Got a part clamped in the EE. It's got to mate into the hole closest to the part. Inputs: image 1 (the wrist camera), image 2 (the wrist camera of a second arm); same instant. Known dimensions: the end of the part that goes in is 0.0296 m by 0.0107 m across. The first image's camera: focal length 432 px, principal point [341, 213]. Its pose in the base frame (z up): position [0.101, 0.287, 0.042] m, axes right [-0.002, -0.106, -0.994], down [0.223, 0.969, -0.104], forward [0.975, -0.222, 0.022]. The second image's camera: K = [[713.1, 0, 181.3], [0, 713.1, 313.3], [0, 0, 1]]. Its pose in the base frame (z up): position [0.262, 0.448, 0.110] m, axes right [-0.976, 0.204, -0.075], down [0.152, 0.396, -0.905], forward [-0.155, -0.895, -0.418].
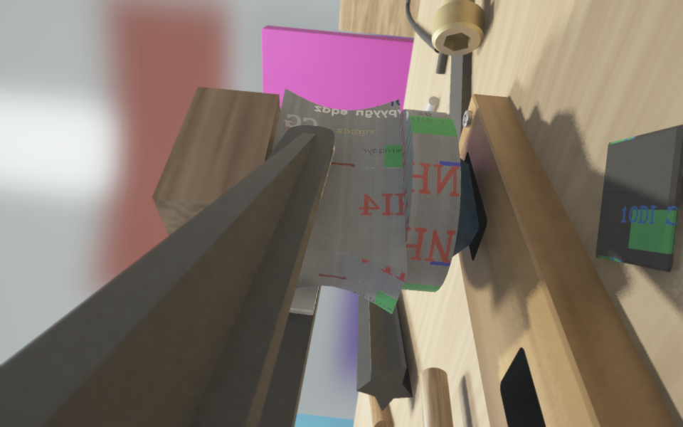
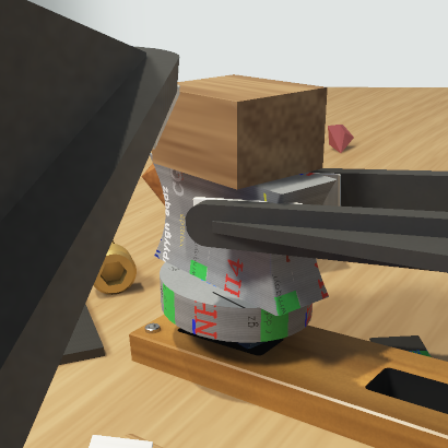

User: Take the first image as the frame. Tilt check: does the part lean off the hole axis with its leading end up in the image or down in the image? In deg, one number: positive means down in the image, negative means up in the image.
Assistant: -1
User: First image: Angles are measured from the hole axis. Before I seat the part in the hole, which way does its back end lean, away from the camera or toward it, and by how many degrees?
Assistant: Toward the camera, by 3 degrees.
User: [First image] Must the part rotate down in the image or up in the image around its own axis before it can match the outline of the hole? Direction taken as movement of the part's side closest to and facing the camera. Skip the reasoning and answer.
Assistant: up
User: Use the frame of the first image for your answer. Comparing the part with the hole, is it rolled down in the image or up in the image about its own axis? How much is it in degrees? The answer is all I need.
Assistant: 14° down
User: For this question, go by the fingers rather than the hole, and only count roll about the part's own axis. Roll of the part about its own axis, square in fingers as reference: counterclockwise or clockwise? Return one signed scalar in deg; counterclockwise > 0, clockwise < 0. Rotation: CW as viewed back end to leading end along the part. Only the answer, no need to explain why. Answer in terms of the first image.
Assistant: -25
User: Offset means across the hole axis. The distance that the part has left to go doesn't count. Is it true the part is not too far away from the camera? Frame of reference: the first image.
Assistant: Yes
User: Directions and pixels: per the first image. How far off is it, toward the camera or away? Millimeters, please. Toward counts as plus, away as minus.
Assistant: +2 mm
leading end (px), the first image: [469, 203]
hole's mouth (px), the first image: [470, 202]
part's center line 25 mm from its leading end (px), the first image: [375, 195]
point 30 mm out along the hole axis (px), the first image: [359, 191]
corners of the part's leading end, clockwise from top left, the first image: [468, 164], [479, 227], [469, 245], [460, 183]
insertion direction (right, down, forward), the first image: [0.99, 0.10, -0.02]
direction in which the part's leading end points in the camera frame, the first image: [1.00, 0.09, 0.02]
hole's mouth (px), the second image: [229, 334]
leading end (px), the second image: [234, 332]
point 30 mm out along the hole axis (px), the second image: [224, 243]
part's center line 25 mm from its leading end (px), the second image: [235, 257]
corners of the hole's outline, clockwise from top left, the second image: [175, 330], [202, 314], [285, 338], [260, 356]
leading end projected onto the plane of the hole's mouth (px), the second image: [234, 334]
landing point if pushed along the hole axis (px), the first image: [471, 203]
